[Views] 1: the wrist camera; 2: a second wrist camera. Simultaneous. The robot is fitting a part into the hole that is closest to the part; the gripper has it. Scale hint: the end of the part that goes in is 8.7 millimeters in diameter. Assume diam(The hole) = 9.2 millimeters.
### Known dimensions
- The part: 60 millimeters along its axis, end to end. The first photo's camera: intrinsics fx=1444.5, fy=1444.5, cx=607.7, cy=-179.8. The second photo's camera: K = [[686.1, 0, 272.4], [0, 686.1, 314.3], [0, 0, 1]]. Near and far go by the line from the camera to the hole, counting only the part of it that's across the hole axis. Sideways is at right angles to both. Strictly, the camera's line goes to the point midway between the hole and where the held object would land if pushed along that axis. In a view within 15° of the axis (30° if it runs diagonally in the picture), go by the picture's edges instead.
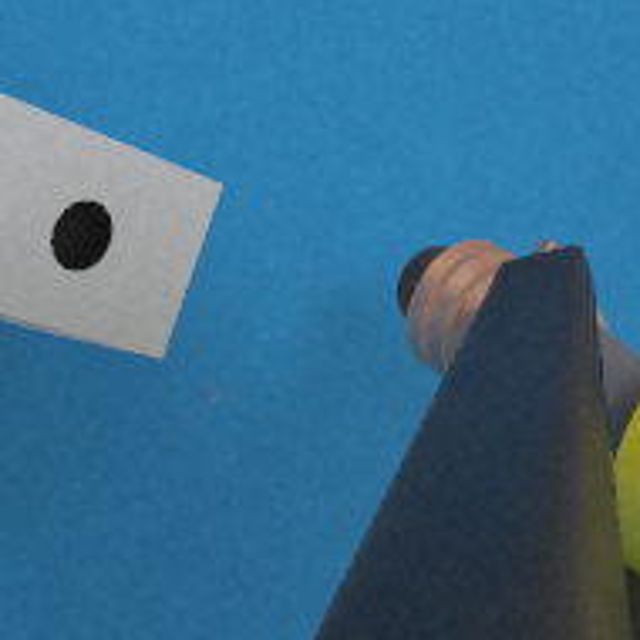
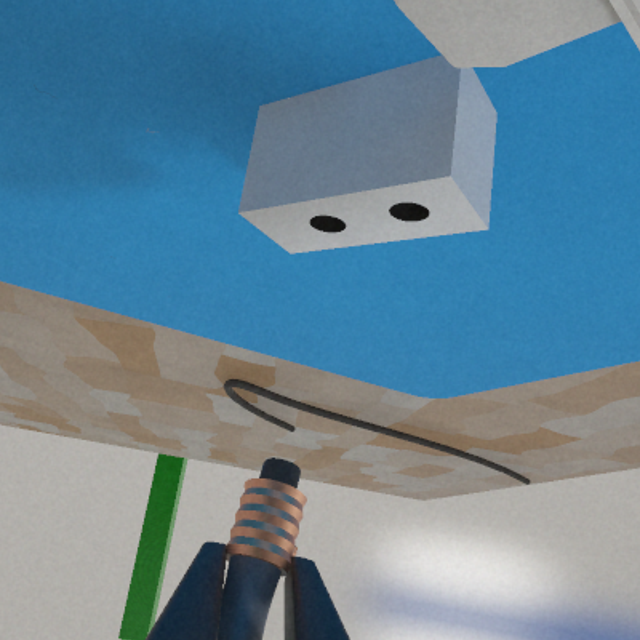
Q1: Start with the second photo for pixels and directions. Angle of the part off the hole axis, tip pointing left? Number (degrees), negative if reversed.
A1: -6

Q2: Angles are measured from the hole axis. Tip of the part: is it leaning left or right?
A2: Right.

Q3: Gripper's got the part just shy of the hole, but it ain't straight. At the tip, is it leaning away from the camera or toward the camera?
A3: Away

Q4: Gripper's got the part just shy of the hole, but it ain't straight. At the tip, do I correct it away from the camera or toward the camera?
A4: Toward

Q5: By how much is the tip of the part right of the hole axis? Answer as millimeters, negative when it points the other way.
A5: -2

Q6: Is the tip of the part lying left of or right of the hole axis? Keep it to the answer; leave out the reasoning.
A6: Left

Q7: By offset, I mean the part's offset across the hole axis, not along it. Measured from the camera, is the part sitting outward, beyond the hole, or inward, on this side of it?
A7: Outward

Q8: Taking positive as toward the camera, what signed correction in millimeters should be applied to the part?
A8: +3 mm
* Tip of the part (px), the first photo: (427, 282)
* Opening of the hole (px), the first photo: (82, 235)
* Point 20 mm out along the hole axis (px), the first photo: (177, 250)
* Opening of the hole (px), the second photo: (327, 224)
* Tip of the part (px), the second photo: (282, 466)
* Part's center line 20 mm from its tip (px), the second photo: (258, 555)
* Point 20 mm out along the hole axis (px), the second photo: (316, 299)
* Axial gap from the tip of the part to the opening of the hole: 59 mm
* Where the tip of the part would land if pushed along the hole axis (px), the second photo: (320, 227)
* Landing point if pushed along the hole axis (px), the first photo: (102, 232)
